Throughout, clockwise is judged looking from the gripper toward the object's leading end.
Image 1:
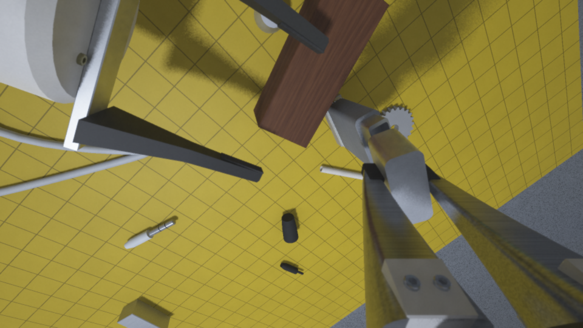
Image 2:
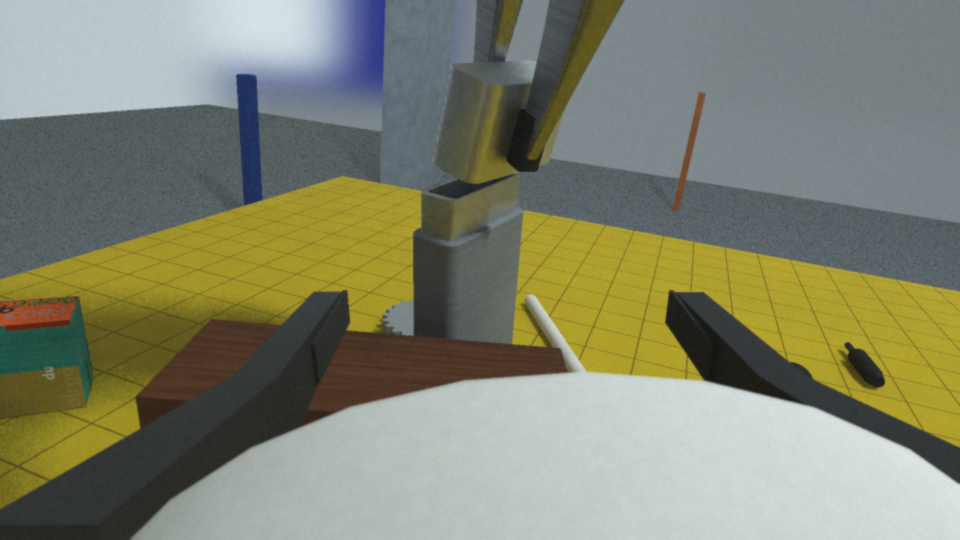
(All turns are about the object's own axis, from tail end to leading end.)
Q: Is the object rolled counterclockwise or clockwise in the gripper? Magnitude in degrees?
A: counterclockwise, 23.0°
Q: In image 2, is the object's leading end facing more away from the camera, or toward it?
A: away
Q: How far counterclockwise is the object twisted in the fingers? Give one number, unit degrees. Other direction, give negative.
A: 23.0
